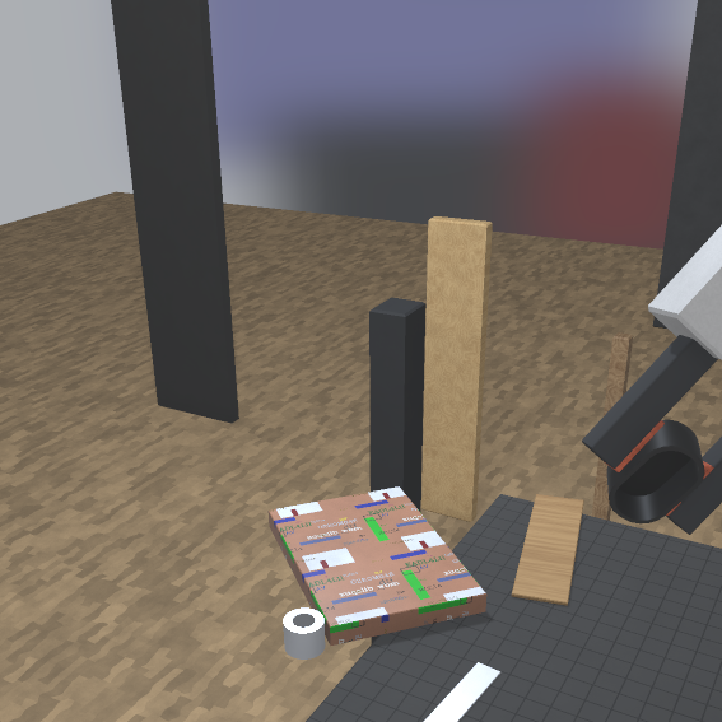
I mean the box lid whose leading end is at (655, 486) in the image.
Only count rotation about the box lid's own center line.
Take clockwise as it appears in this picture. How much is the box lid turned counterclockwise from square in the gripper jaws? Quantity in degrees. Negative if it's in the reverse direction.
8

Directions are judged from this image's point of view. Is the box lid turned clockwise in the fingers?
no

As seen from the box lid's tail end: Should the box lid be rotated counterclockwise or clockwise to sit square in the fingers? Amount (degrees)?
counterclockwise, 8°
